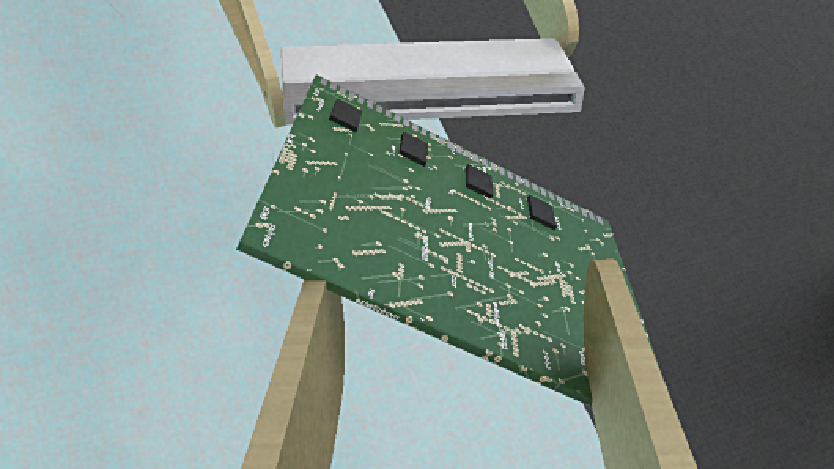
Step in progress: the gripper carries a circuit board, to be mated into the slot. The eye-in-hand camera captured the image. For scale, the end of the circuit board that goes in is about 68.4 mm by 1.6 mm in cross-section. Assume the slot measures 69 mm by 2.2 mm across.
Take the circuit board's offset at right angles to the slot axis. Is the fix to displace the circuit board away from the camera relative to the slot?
Yes

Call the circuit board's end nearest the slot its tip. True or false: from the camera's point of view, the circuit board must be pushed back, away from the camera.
True

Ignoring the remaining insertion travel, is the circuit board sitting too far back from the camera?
No.

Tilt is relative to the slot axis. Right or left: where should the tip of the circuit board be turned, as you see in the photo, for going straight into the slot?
left

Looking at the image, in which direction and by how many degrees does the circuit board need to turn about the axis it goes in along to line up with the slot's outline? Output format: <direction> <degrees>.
counterclockwise 27

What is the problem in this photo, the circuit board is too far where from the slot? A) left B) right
B

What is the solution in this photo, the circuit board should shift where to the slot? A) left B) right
A

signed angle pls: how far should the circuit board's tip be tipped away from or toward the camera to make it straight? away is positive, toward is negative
-13°

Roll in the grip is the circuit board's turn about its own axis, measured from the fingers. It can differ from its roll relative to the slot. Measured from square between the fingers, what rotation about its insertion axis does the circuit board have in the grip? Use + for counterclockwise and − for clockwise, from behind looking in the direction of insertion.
-30°

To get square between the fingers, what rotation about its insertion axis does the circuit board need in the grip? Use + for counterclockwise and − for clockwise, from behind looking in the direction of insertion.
30°
